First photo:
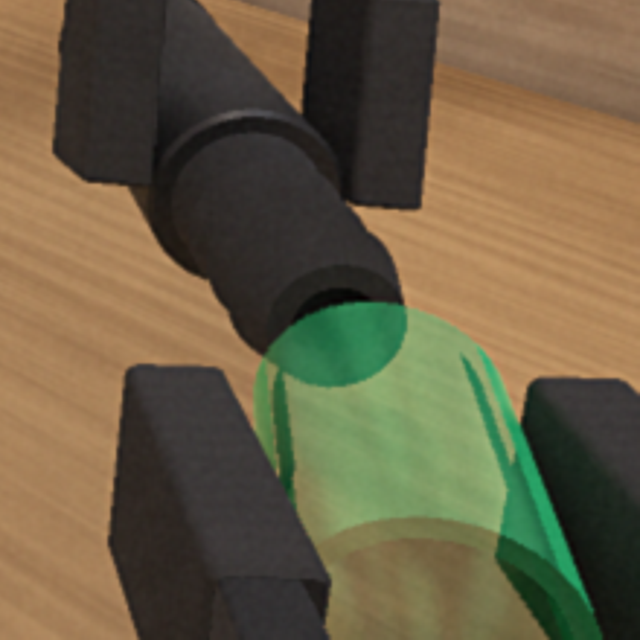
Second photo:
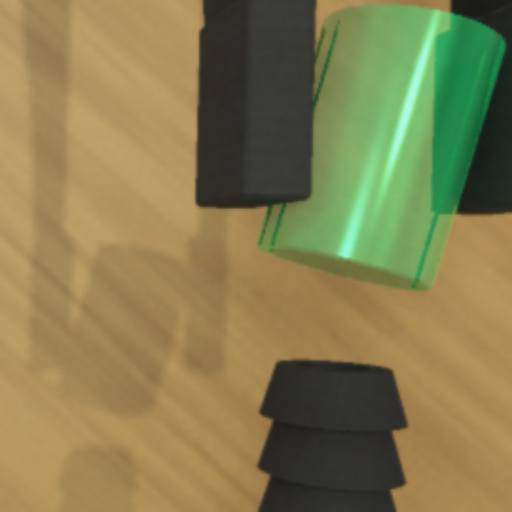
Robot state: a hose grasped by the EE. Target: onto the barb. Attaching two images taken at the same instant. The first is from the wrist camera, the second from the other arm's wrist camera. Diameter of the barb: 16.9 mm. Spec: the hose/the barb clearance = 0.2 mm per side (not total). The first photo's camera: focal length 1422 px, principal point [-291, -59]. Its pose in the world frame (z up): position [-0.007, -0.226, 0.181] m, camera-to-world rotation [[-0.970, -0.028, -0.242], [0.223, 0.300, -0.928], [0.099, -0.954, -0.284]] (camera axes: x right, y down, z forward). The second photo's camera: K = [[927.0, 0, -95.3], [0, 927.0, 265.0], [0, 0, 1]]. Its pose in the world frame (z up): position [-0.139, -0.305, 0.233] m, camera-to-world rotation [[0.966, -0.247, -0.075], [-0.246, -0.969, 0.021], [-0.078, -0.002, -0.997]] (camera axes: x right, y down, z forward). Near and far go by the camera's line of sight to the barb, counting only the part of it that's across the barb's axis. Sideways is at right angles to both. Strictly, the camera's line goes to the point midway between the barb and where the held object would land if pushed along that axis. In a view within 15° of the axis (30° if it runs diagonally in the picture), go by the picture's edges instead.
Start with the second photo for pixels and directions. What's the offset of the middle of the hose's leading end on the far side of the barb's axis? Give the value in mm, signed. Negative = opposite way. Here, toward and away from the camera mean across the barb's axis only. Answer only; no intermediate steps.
1.0
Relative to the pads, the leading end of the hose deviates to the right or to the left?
Left
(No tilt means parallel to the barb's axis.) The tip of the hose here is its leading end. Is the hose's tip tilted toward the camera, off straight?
Yes.
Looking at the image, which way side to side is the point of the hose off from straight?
Left
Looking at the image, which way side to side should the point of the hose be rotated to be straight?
Right
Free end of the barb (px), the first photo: [336, 327]
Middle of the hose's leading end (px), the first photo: [377, 407]
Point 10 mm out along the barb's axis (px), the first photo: [378, 385]
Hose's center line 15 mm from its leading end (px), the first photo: [401, 512]
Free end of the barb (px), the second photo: [333, 366]
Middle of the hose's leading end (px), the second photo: [340, 268]
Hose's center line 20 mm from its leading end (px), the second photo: [386, 114]
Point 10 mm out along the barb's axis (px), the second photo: [335, 285]
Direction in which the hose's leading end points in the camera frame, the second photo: [-0.28, 0.96, 0.01]
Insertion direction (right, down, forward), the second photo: [-0.03, 1.00, 0.02]
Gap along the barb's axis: 12.2 mm
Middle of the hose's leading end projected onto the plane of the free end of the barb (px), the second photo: [337, 365]
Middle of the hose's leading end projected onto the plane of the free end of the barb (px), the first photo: [326, 333]
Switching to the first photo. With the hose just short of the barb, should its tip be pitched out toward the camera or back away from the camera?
Out toward the camera
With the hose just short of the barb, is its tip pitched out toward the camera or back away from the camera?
Back away from the camera
